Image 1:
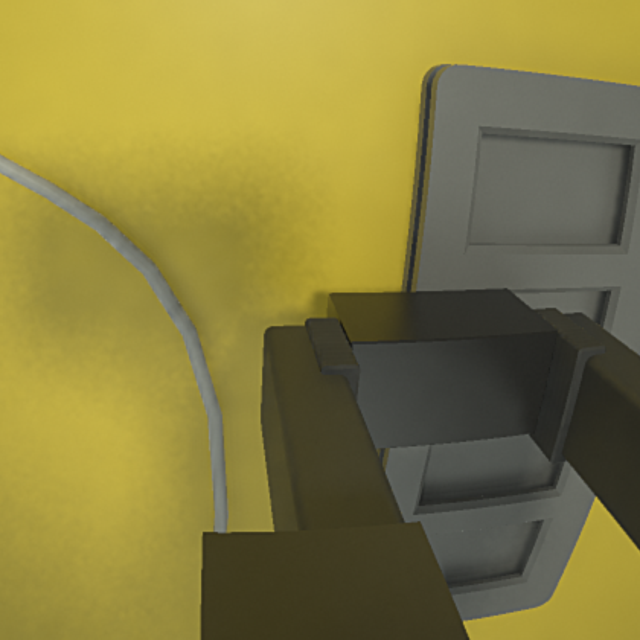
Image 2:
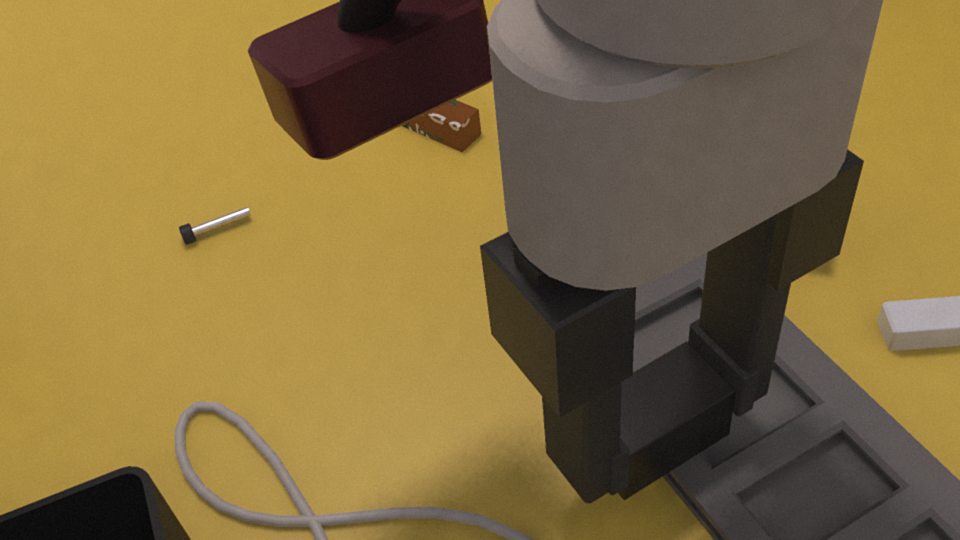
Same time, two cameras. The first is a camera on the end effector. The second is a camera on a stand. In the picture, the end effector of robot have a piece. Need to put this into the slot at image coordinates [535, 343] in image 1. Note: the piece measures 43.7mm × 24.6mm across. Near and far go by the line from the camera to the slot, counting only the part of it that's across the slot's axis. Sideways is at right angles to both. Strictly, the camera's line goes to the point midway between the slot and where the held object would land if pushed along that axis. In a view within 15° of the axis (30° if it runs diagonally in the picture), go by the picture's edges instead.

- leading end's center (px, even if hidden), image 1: (415, 339)
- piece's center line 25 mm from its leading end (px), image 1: (450, 391)
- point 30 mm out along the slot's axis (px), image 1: (595, 399)
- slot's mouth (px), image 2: (740, 404)
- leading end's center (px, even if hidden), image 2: (654, 441)
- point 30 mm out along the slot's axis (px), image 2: (750, 351)
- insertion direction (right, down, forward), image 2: [0.09, 0.67, 0.74]
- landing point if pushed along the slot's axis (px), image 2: (654, 444)
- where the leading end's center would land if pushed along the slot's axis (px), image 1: (413, 336)
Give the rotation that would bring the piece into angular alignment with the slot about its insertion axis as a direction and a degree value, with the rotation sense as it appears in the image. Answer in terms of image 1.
clockwise 1.6 deg
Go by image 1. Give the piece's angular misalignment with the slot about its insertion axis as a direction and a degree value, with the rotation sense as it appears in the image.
anticlockwise 1.6 deg
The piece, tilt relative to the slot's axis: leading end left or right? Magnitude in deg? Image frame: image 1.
right, 0.3 degrees
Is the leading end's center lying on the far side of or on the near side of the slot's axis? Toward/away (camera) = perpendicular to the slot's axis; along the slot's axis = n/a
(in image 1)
near side
